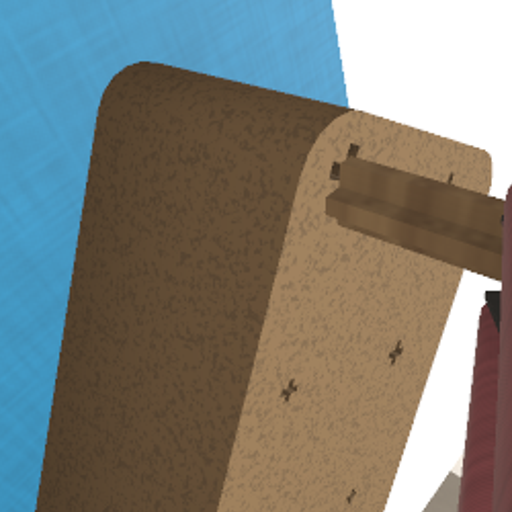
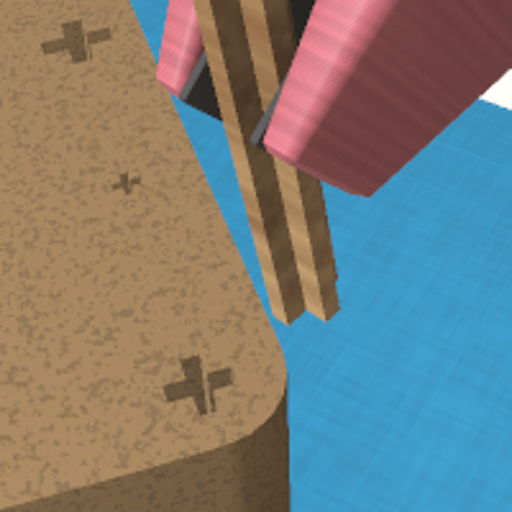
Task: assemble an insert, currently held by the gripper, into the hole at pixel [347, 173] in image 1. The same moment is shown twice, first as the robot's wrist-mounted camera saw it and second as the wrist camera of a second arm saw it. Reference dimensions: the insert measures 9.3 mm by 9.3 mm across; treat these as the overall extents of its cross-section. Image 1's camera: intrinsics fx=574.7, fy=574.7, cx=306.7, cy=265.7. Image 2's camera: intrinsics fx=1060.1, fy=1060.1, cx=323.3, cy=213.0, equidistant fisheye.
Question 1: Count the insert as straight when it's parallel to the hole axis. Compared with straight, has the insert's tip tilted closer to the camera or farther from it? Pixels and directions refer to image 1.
Closer to the camera.
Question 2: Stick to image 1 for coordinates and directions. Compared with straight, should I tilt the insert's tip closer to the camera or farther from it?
Farther from the camera.
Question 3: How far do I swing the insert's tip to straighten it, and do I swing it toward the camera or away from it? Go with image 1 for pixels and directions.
8°, away from the camera
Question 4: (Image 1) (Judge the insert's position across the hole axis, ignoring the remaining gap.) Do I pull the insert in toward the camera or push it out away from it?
Push it out away from the camera, 15 mm.
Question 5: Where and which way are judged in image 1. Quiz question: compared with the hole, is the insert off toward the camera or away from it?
Toward it
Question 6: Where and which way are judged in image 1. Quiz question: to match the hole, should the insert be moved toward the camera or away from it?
Away from it
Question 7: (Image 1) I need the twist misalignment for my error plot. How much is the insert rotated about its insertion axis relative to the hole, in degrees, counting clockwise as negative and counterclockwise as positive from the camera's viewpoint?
26°
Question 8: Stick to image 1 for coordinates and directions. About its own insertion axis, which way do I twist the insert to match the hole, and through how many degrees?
Clockwise, through 26 degrees.
